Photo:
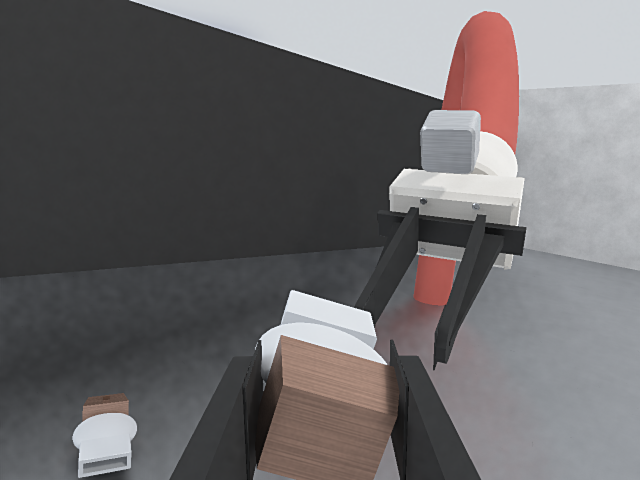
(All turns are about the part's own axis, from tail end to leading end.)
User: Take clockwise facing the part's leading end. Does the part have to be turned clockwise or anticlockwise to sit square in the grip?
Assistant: Clockwise
